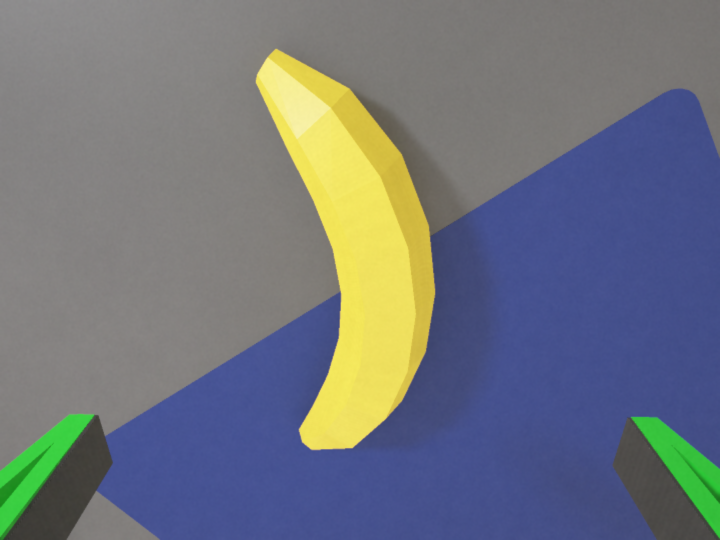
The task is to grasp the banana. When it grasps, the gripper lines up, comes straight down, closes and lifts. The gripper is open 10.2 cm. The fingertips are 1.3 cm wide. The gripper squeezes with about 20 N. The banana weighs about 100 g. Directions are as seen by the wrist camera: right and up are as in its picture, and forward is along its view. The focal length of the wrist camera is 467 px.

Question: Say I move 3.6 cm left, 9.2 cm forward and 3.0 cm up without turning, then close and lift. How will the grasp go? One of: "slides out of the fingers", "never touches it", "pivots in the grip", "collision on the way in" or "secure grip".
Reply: collision on the way in

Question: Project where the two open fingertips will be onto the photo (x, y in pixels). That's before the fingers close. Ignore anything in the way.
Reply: (140, 280) and (398, 280)

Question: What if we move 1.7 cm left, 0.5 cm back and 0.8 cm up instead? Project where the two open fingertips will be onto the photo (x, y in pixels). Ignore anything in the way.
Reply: (1, 408) and (543, 410)
